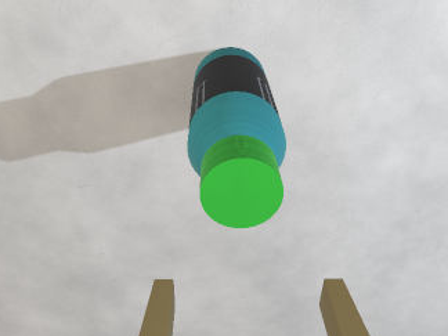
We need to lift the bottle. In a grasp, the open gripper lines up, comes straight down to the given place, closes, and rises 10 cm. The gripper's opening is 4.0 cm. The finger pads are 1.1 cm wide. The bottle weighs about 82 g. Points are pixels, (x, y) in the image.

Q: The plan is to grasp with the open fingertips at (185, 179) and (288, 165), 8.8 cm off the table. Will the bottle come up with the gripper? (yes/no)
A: yes
